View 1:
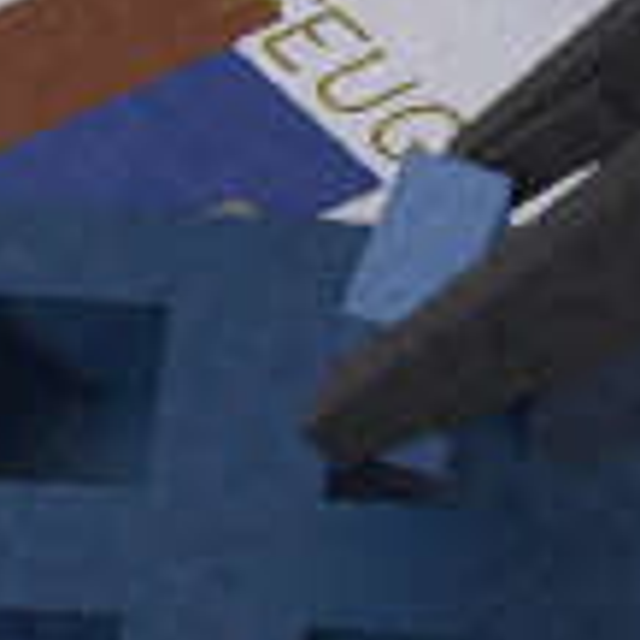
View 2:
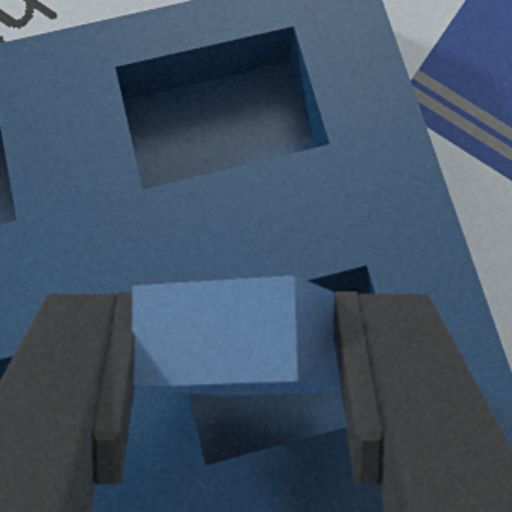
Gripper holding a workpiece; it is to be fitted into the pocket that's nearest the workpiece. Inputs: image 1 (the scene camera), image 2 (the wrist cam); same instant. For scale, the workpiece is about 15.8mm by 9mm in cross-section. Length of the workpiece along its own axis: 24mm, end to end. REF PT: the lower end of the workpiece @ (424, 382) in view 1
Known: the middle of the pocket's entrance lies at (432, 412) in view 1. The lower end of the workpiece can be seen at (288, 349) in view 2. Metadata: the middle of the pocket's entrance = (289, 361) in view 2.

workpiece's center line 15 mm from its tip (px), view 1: (426, 296)
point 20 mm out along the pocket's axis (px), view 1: (435, 228)
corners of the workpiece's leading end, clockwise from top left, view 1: (404, 286), (506, 317), (444, 479), (341, 447)
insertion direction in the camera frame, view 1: [0.05, 0.73, 0.68]
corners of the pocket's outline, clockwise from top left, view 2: (171, 315), (366, 264), (411, 409), (205, 465)
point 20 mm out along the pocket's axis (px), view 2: (299, 322)
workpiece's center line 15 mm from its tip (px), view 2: (244, 339)
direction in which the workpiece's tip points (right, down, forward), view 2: [0.32, 0.34, 0.88]
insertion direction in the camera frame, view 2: [-0.01, 0.47, 0.88]
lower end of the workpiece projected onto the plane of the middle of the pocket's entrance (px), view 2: (286, 355)
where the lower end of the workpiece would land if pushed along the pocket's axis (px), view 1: (423, 412)
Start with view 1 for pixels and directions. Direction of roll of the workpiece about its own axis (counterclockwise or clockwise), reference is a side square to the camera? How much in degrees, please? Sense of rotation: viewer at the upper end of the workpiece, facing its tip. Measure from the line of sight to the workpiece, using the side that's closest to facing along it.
clockwise, 18 degrees
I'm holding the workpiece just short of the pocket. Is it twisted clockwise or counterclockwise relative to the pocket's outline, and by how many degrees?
Clockwise, 14 degrees.
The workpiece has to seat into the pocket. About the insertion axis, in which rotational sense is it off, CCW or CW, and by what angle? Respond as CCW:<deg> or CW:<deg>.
CW:14
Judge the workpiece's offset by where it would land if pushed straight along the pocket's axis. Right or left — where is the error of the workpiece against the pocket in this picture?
Left
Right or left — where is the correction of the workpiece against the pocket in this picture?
Right
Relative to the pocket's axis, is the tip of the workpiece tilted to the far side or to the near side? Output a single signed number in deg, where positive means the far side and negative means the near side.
21
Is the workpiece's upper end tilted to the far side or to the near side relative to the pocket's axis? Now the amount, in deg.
near side, 21 degrees
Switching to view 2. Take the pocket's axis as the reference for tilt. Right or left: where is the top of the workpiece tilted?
left
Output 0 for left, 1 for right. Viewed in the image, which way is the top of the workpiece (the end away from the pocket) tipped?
0
